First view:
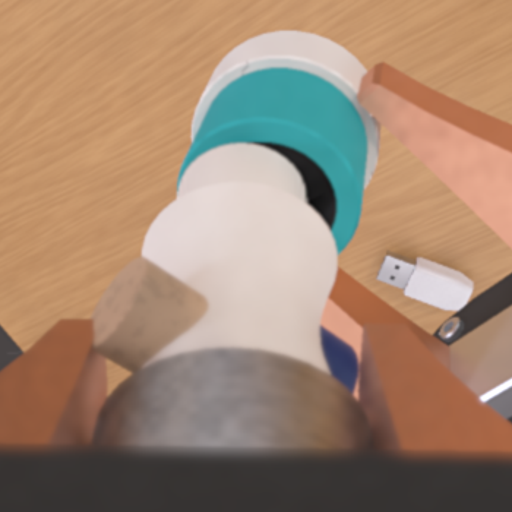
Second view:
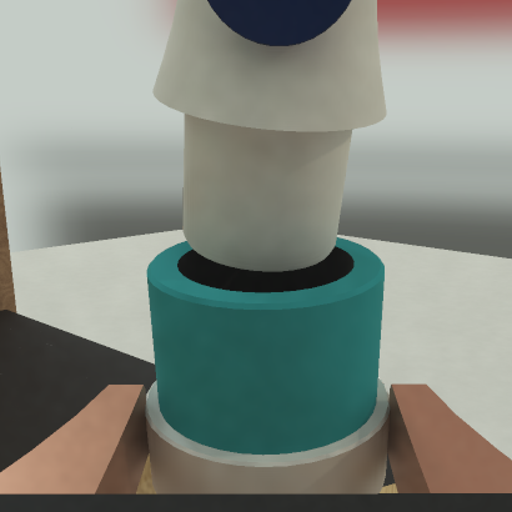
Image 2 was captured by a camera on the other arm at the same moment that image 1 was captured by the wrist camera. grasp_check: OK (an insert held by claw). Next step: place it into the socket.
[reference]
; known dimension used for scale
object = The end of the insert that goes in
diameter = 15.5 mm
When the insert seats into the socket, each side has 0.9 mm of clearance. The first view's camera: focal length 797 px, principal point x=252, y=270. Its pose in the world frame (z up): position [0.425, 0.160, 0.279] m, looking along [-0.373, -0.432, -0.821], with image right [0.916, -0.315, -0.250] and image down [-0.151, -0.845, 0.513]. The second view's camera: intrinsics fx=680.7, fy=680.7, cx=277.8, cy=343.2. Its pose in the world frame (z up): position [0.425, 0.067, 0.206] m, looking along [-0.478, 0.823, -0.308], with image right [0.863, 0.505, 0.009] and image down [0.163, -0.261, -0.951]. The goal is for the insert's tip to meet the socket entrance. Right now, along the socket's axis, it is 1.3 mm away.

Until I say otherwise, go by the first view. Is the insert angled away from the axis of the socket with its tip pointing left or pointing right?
Left
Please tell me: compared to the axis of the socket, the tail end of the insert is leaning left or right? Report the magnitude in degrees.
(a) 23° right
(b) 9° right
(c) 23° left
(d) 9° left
b
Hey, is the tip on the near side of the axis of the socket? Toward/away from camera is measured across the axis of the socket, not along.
Yes
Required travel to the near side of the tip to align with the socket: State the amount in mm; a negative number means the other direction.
-1
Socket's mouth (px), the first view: x=267, y=204
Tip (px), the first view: x=242, y=197
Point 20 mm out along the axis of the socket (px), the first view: x=238, y=306
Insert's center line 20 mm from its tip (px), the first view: x=238, y=302
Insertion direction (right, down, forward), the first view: [0.16, -0.60, 0.78]
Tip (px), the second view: x=259, y=238
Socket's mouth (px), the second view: x=265, y=261
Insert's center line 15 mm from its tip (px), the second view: x=271, y=84
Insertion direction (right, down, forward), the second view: [0.01, 0.90, 0.43]
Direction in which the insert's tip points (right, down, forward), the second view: [-0.09, 0.84, 0.53]
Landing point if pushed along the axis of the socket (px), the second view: x=259, y=251
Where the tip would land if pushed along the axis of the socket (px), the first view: x=243, y=191
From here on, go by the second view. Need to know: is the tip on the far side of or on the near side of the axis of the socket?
Far side
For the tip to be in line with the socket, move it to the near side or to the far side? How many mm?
3 mm to the near side
